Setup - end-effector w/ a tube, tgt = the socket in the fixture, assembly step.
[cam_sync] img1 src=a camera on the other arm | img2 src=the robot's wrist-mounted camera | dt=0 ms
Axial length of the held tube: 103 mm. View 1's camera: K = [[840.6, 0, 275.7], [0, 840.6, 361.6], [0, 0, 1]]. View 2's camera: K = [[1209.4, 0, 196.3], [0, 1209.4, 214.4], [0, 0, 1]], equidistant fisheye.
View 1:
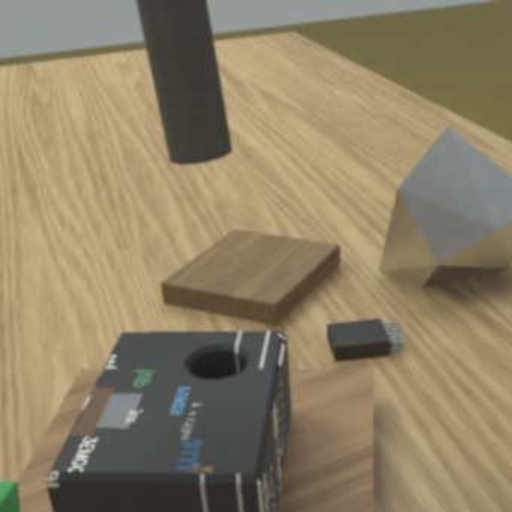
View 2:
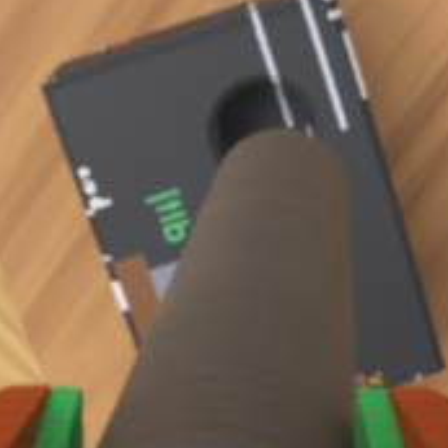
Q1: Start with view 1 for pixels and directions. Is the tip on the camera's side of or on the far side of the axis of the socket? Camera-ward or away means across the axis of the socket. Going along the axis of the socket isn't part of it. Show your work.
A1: Tip at (201,154), socket at (217,361)
Gap along the axis ≈ 70.0 mm
Pushed straight in, it lands at (222,355)
Its miss has a component of 5.5 px away from the camera
Scale that way ≈ 1.48 px/mm
Offset = 5.5 / 1.48 = 3.7 mm
=> far side
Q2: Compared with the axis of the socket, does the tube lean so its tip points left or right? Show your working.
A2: Tip at (201,154)
30 mm back along its center line: (181,50)
If it were straight, that would be at (189,50)
The difference has a component of 8.6 px left
At about 3.55 px/mm, that's 8.6 / 3.55 = 2.4 mm
Its tail end leans asin(2.4 / 30) = 5° that way, so its tip points right
=> right
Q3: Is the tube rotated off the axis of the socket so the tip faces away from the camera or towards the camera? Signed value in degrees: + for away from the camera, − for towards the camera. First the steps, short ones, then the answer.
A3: Tip at (201,154)
30 mm back along its center line: (181,50)
If it were straight, that would be at (189,50)
The difference has a component of 0.9 px away from the camera
At about 0.68 px/mm, that's 0.9 / 0.68 = 1.3 mm
Its tail end leans asin(1.3 / 30) = 2° that way, so its tip points towards the camera
=> -2
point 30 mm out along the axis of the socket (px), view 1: (208,281)
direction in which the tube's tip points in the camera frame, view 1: [0.15, 0.87, 0.48]
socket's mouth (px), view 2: (265,131)
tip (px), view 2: (281,194)
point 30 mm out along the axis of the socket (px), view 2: (271,163)
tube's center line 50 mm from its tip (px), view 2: (259,310)
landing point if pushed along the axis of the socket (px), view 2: (264,110)
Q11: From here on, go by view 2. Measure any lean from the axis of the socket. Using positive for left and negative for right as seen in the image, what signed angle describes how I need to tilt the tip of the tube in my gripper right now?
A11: 5°
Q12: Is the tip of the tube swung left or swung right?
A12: It's swung right.
